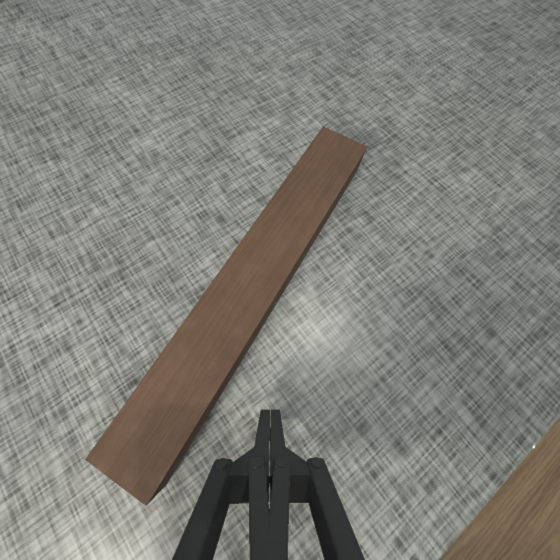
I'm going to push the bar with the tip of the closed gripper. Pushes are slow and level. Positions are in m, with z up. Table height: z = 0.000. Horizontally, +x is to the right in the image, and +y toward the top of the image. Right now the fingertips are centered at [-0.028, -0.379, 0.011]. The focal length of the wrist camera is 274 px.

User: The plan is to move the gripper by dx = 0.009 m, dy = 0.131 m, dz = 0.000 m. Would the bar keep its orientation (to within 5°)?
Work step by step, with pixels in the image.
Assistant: The push goes from [270, 421] to [284, 217].
In the image, it goes mostly up.
The center of mass is at [257, 277].
The push's line passes right of the center of mass.
Pushing up, right of the center of mass, turns it counterclockwise.
Answer: No
